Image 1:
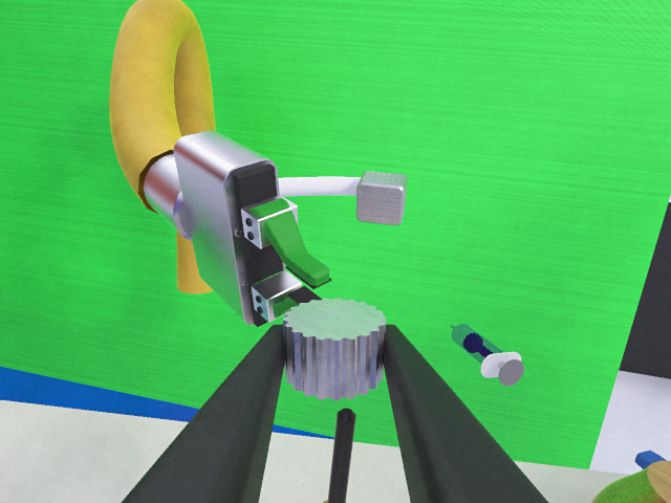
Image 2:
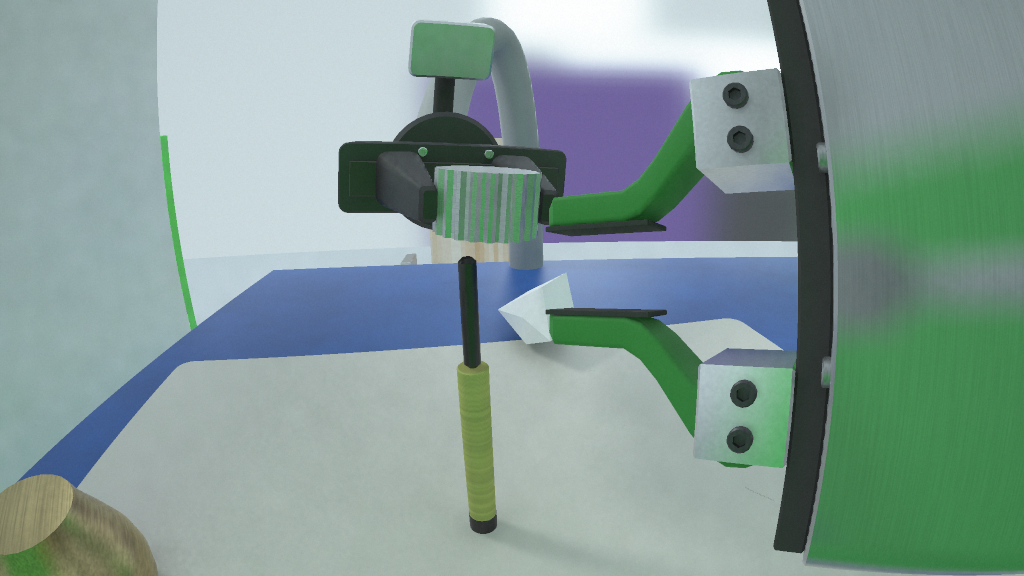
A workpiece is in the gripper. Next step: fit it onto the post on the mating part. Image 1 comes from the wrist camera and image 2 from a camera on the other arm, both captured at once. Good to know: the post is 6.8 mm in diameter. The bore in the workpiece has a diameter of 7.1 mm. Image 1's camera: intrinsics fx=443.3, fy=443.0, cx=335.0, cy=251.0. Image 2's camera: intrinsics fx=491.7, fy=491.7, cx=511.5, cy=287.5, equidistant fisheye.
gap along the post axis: 10.4 mm
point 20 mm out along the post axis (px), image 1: (352, 360)
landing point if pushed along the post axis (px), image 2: (486, 261)
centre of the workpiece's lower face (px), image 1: (334, 371)
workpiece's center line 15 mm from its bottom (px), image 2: (487, 188)
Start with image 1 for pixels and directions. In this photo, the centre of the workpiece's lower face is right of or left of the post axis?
left
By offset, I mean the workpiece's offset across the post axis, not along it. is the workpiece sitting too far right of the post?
no
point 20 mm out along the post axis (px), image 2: (464, 202)
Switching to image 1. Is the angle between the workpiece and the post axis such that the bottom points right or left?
right
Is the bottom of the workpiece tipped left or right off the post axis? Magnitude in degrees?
5° right
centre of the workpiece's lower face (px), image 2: (484, 232)
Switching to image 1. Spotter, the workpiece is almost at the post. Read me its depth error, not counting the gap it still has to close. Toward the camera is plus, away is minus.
-7.6 mm
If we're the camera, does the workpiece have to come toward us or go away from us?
toward us
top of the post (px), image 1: (347, 411)
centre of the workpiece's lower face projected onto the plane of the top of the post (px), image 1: (331, 396)
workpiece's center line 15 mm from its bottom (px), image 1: (334, 333)
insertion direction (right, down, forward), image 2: [0.02, 0.95, 0.32]
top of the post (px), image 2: (466, 257)
